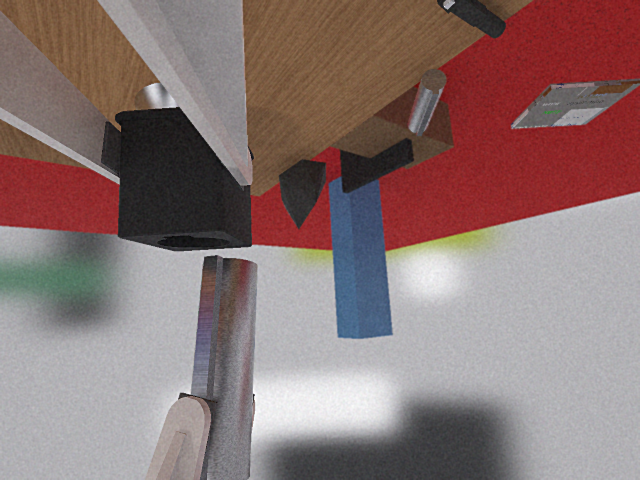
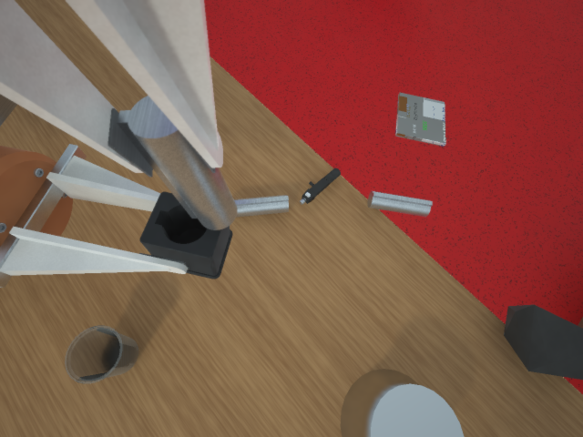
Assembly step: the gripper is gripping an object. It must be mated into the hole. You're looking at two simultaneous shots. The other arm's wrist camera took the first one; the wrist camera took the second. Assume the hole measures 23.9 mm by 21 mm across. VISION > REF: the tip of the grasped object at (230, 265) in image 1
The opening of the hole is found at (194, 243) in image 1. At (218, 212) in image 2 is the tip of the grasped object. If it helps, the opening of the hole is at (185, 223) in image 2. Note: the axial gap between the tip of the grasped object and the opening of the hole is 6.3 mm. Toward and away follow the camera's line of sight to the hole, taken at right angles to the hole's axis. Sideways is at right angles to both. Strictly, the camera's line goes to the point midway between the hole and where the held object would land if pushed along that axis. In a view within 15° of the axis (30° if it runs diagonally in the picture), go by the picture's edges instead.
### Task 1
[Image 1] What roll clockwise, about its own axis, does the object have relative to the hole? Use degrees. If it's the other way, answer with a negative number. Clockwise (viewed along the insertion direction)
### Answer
-13
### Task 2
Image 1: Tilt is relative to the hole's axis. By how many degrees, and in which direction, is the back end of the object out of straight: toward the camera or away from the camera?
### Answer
10°, toward the camera
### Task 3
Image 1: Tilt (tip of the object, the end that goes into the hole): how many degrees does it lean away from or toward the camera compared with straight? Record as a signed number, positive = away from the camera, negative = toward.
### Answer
10°
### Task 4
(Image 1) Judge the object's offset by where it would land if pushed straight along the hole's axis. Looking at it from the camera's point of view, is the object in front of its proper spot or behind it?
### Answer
behind
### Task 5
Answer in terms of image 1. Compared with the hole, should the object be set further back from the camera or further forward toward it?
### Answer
Further forward
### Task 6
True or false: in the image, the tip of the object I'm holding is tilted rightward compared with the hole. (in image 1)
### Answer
True
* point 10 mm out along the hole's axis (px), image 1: (194, 275)
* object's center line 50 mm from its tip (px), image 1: (219, 429)
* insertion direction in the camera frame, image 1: [-0.06, -0.99, 0.15]
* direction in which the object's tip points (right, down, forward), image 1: [-0.03, -0.94, 0.34]
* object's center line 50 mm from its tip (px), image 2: (176, 141)
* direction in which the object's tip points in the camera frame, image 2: [0.06, 0.44, 0.90]
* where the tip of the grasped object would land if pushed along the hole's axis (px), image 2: (219, 218)
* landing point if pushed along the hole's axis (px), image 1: (230, 247)
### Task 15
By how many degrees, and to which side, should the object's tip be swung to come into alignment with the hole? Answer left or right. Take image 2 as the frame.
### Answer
10 degrees, left
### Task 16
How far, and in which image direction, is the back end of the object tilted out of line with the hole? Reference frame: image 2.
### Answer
10° to the left
